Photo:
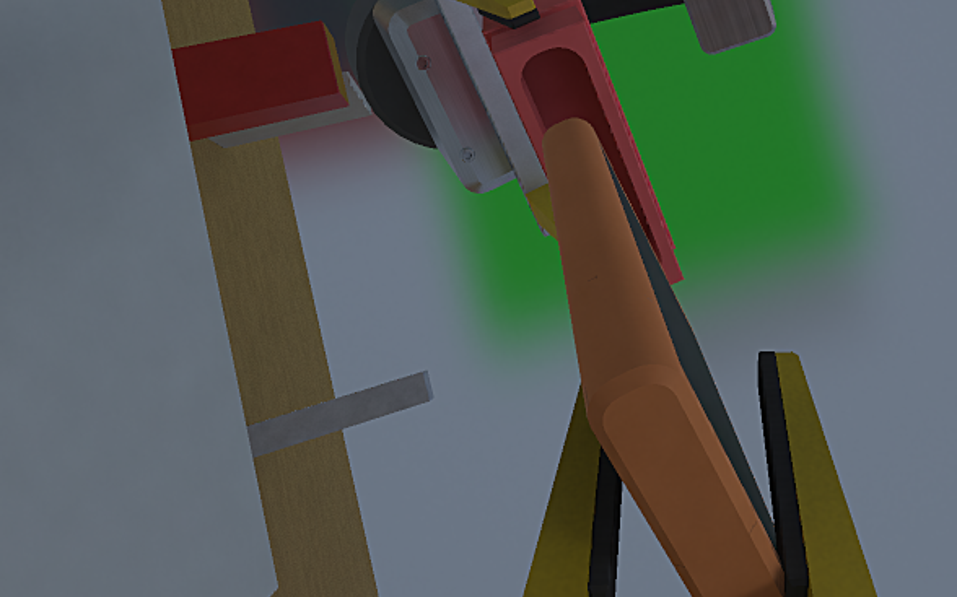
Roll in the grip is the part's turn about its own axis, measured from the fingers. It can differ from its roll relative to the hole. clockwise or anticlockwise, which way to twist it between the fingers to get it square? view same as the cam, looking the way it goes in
clockwise
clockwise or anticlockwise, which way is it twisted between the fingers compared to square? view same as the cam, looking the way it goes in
anticlockwise
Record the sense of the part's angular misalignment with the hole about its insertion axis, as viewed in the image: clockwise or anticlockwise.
anticlockwise
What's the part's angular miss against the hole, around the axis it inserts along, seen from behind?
4 degrees counterclockwise
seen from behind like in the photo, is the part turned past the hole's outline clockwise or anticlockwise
anticlockwise
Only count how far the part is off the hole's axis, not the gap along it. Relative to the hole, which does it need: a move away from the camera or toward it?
toward
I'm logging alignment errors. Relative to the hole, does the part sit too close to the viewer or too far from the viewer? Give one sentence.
It sits too far from the viewer.
